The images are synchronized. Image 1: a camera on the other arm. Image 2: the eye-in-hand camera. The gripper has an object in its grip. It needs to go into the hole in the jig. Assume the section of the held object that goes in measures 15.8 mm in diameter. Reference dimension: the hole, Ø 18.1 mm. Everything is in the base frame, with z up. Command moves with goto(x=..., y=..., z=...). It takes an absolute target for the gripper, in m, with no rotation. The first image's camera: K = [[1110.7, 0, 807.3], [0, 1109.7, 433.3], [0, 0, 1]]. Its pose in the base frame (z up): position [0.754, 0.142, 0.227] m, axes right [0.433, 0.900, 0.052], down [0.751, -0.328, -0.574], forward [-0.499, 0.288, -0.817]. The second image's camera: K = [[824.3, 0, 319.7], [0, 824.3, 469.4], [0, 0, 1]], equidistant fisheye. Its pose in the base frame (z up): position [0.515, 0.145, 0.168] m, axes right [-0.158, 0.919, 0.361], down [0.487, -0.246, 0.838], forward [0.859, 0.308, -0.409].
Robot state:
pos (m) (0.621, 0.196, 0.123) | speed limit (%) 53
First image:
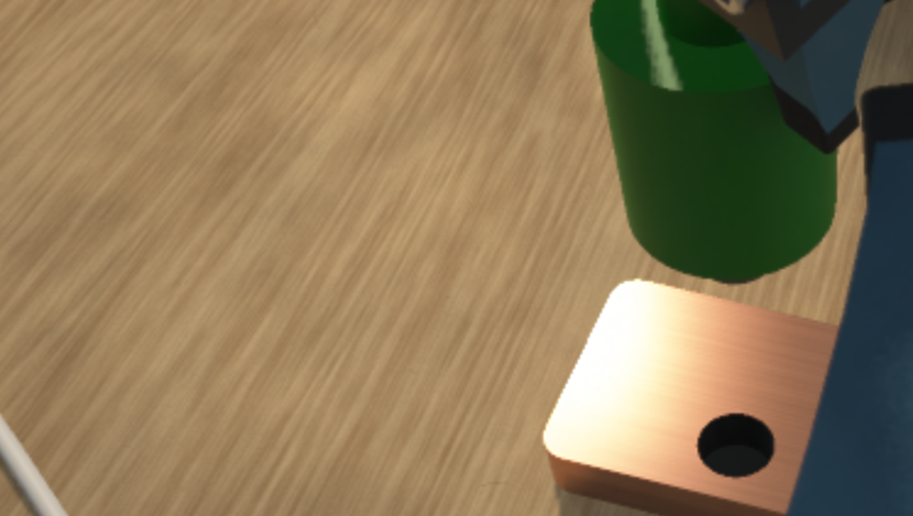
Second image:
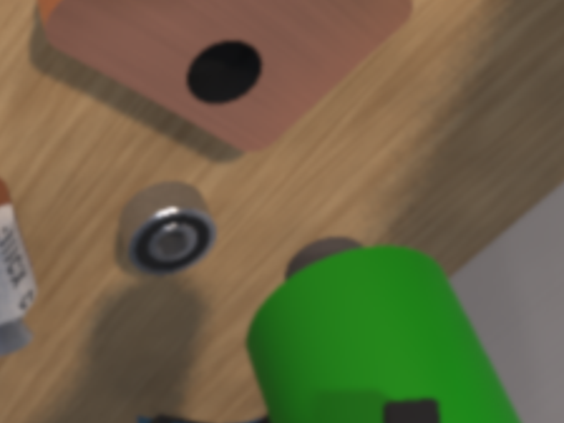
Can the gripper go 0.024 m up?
goto(x=0.621, y=0.196, z=0.147)
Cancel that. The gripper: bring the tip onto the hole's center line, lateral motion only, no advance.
goto(x=0.621, y=0.196, z=0.123)
